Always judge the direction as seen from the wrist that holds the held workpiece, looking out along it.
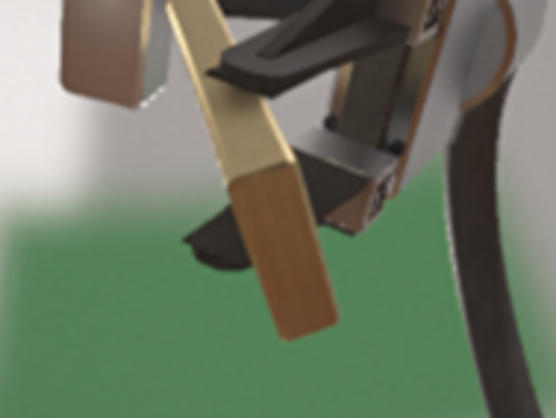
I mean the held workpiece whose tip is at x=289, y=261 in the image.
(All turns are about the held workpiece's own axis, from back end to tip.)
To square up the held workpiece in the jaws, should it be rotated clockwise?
No
